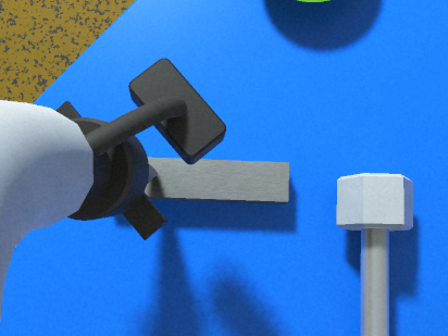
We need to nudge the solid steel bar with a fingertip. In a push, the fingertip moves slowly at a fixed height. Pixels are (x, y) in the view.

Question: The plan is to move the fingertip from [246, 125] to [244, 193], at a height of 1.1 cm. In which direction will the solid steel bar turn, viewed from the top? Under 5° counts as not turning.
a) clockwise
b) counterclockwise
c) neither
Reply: a
